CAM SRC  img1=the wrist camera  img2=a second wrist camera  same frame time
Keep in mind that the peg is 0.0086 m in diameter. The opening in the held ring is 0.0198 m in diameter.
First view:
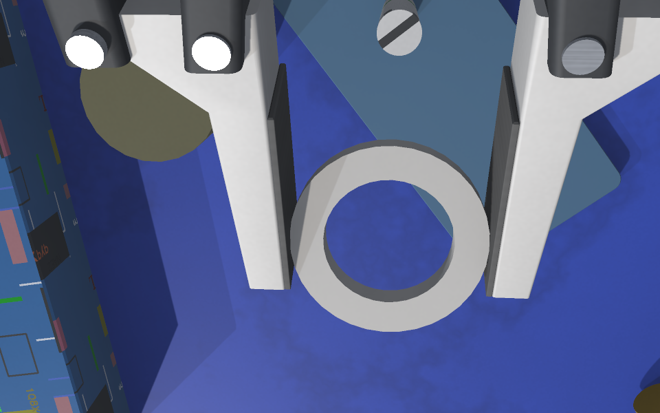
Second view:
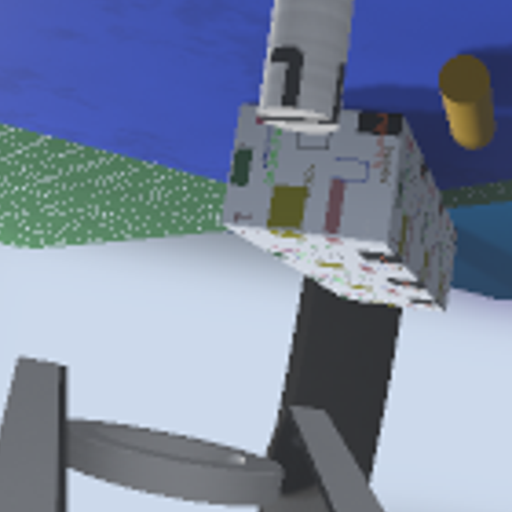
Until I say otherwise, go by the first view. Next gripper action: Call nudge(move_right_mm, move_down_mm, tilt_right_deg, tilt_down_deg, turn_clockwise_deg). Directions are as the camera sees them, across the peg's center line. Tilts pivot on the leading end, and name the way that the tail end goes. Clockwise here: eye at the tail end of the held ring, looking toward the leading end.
nudge(0.8, -26.8, 0, -1, 0)
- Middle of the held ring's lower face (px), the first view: (389, 232)
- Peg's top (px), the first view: (399, 32)
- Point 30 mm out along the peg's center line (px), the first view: (399, 52)
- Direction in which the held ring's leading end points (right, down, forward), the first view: [0.10, -0.32, 0.94]
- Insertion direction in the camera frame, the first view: [0.09, -0.31, 0.95]
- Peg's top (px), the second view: (298, 120)
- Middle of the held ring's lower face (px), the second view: (171, 444)
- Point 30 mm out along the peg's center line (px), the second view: (248, 407)
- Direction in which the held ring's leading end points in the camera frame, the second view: [0.21, -0.97, 0.13]
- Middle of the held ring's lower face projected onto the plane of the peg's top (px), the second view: (224, 161)
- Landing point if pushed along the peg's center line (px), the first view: (391, 168)
